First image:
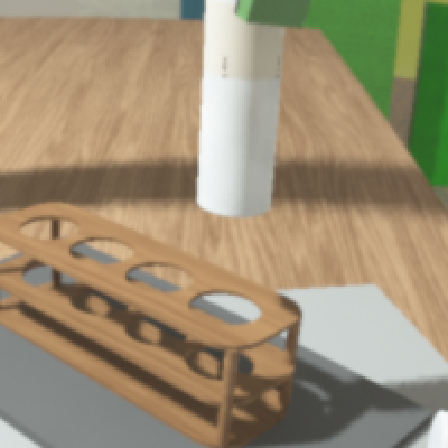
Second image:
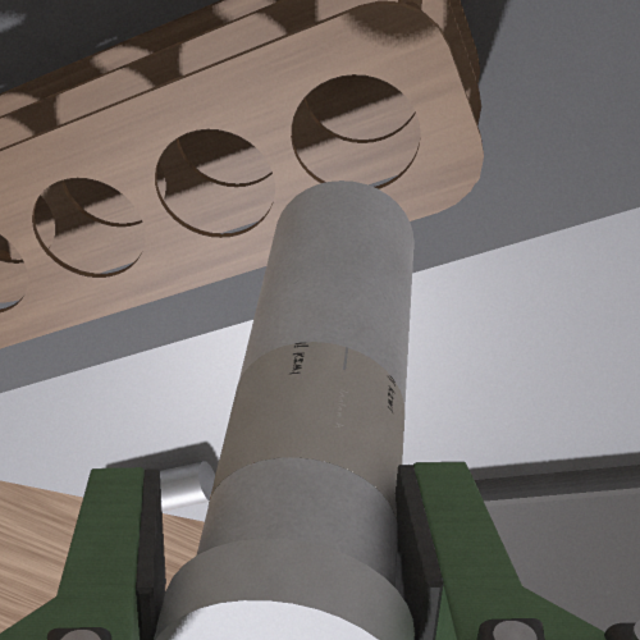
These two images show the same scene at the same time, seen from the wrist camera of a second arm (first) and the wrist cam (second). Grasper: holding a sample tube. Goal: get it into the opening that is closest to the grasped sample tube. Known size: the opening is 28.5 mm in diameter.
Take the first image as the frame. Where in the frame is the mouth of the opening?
[225, 306]

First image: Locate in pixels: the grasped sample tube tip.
[233, 205]

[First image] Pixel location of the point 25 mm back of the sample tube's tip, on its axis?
[238, 139]

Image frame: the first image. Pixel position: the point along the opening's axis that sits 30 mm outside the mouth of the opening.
[231, 235]

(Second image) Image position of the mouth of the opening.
[355, 136]

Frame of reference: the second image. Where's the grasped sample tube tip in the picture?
[344, 239]

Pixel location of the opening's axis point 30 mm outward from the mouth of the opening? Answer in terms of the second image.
[344, 205]

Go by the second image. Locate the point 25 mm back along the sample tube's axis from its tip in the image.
[332, 316]

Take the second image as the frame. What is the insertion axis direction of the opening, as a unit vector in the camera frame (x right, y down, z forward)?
[0.16, -0.63, 0.76]

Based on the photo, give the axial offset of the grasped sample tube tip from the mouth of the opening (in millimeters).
42.5

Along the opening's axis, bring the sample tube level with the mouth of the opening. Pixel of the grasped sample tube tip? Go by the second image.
[359, 137]

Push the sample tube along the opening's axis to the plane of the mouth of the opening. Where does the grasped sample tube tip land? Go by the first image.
[225, 308]

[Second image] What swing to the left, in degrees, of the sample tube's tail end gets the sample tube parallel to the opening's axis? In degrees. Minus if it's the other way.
0.0

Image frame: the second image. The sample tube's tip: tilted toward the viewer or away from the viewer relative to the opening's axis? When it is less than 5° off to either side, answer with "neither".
neither
